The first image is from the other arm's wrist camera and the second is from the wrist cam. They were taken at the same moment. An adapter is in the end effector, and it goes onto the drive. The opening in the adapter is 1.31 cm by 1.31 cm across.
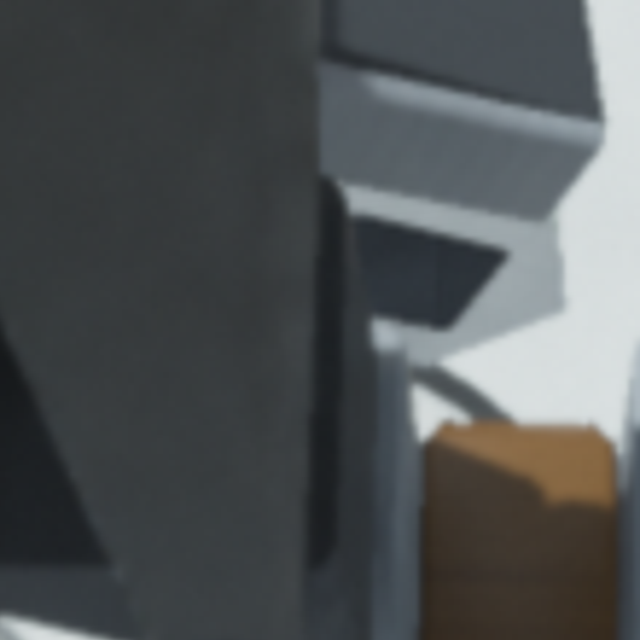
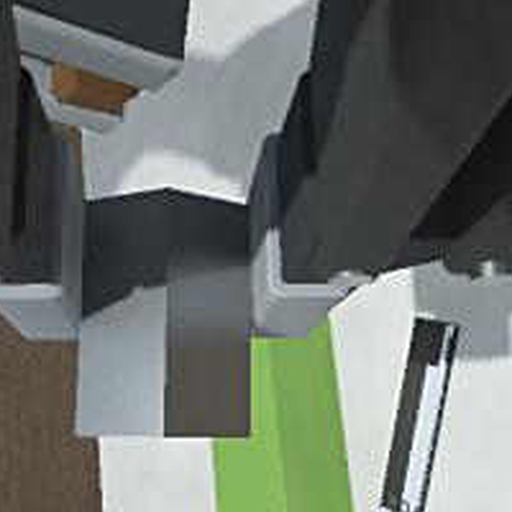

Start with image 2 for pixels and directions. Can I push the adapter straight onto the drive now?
No. Tilt the adapter's rear end 3 deg to the far side, pivoting on its leading end. Roll it 25 deg clockwise, as seen from its rear end. Shift the adapter 1.27 cm left and 0.49 cm to the far side. Then push it straight on.
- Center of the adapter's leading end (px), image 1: (403, 275)
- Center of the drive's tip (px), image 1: (520, 451)
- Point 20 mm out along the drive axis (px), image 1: (521, 199)
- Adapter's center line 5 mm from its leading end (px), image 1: (401, 220)
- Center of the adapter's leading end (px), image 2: (168, 215)
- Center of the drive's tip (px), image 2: (95, 100)
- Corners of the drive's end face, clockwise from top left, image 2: (75, 81), (137, 97), (114, 117), (56, 104)
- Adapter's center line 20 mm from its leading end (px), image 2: (166, 341)
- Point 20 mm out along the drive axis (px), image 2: (88, 218)
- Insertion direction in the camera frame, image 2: [0.04, -0.99, 0.13]
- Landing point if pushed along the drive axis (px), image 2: (174, 95)
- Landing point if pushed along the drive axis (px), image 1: (396, 511)
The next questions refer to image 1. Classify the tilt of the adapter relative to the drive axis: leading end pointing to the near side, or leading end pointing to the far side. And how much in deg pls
1 deg to the near side
